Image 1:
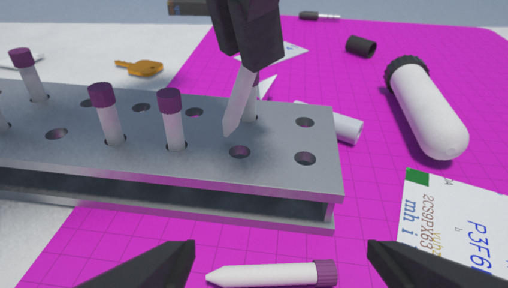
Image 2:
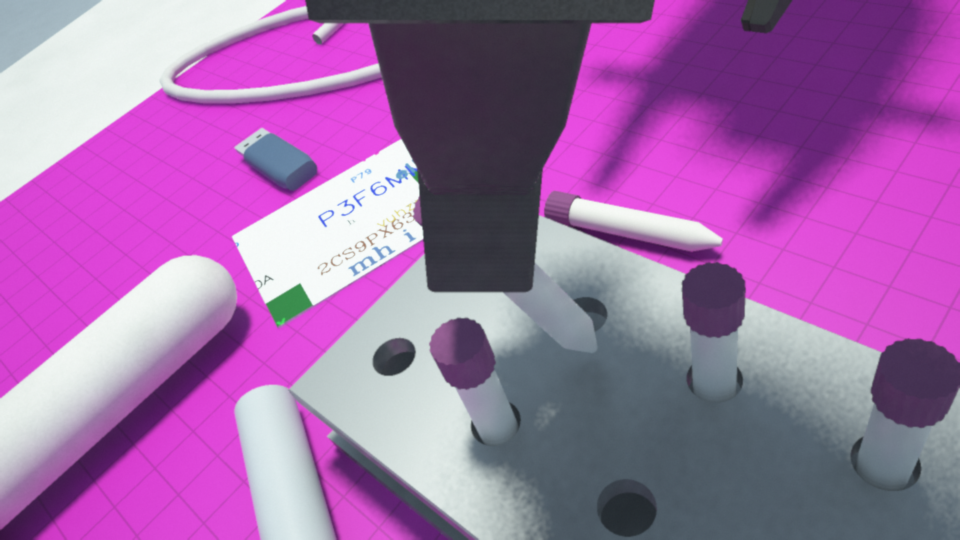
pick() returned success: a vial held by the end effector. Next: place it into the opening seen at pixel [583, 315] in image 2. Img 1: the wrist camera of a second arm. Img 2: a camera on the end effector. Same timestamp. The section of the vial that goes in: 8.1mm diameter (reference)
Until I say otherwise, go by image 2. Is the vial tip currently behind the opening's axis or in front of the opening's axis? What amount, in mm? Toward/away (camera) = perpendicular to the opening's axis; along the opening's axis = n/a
11.2 mm in front
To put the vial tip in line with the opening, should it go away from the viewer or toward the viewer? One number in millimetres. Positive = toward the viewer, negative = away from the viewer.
-11.2
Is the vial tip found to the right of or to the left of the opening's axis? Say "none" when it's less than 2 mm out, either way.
none
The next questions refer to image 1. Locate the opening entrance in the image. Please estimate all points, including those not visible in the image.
(239, 151)
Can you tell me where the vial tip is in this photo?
(225, 136)
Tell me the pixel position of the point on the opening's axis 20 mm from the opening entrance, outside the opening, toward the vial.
(239, 116)
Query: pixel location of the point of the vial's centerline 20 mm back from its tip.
(238, 99)
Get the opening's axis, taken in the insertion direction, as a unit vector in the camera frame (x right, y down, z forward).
[-0.03, 0.79, 0.61]
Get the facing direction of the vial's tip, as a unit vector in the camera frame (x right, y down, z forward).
[-0.33, 0.85, 0.40]
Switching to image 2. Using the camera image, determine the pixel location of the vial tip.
(593, 348)
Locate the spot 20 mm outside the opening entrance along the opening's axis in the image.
(569, 255)
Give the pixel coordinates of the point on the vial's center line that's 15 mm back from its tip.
(555, 312)
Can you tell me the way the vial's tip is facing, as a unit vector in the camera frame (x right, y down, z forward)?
[0.59, 0.54, 0.60]
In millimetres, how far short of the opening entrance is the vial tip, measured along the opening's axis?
2.9 mm
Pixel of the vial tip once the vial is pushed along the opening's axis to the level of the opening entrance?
(595, 356)
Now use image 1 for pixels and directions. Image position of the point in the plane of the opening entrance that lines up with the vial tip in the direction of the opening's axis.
(225, 140)
